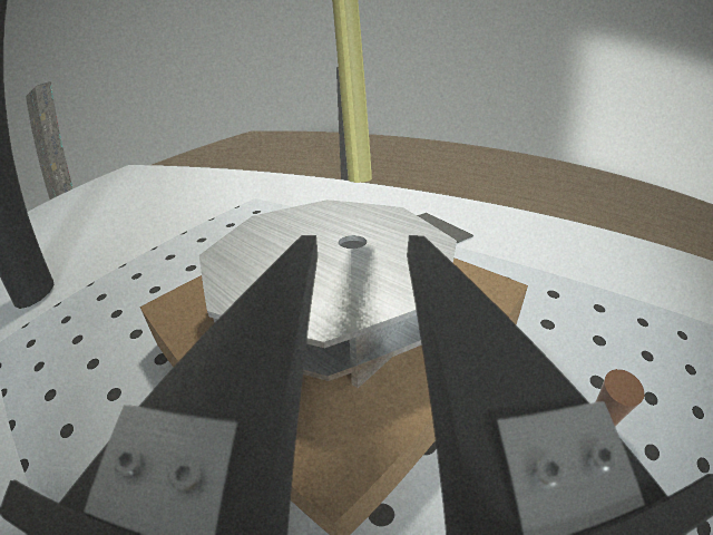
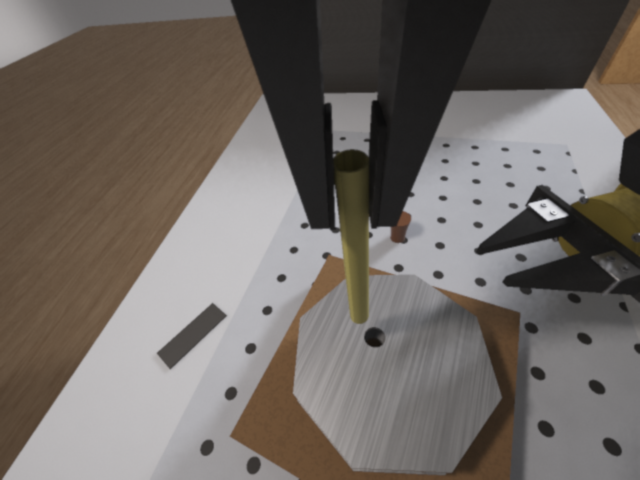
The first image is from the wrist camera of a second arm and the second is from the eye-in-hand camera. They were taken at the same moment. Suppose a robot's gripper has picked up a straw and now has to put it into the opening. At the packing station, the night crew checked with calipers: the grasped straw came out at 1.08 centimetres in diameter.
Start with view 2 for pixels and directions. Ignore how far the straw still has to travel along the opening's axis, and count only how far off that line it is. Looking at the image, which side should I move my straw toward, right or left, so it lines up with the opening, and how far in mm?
Right, 9.5 mm

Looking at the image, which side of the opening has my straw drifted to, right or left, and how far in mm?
Left, 9.5 mm

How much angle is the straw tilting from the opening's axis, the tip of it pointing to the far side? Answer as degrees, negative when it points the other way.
3.6

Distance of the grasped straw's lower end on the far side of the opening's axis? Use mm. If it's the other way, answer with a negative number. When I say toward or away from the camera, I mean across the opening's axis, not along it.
0.4
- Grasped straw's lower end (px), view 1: x=360, y=179
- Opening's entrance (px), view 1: x=352, y=241
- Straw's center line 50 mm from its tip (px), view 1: x=351, y=69
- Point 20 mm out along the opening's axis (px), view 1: x=351, y=201
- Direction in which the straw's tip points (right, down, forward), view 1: [0.08, 0.87, 0.49]
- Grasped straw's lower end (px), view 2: x=359, y=315
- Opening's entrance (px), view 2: x=374, y=337
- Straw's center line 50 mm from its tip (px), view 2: x=356, y=268
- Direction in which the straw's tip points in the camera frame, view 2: [0.12, 0.60, 0.79]
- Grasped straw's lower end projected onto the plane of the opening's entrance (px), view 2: x=359, y=335
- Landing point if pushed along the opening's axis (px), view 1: x=361, y=233

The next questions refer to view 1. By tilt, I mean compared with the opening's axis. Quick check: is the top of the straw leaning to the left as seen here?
Yes.

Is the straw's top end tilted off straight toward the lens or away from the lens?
Away from the lens, 2.3 degrees.

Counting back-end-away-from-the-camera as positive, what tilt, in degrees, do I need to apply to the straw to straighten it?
-2.3 degrees
